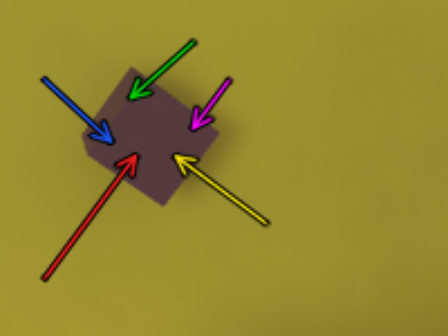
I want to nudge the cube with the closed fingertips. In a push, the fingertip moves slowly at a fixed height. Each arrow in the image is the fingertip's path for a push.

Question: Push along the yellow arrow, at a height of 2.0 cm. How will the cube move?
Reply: It slides along with almost no turn.
